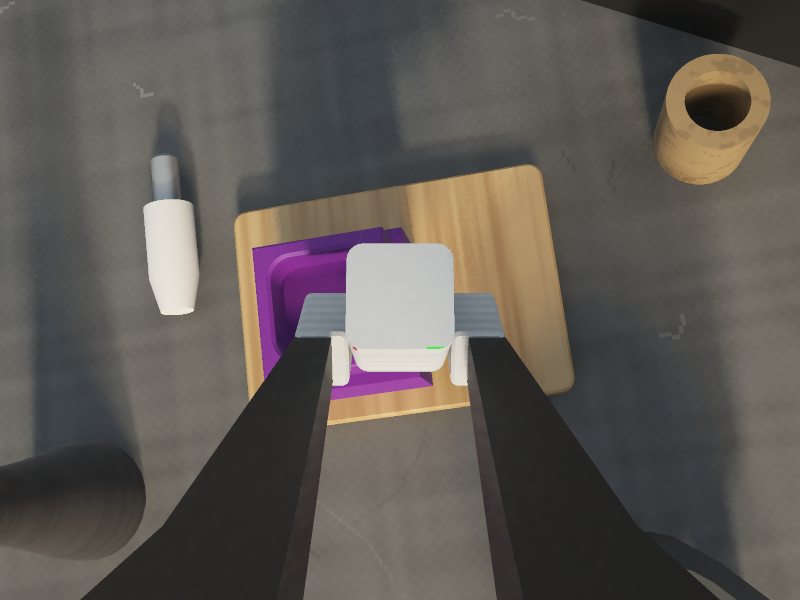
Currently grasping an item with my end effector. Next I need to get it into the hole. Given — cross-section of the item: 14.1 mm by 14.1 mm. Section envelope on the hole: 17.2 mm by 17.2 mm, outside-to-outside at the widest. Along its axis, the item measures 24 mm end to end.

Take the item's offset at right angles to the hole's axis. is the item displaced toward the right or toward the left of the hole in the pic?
toward the right

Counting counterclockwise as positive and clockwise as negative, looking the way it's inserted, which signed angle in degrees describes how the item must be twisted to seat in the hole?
7.0°

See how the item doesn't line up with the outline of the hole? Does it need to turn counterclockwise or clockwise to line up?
counterclockwise

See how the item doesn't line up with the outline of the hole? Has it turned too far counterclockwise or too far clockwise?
clockwise

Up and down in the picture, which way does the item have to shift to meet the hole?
Up

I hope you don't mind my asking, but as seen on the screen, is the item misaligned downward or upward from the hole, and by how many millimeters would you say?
Downward, 4.7 mm

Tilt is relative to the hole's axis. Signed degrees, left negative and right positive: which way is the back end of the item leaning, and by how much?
+9.3°

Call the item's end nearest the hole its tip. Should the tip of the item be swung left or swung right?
It should be swung right.
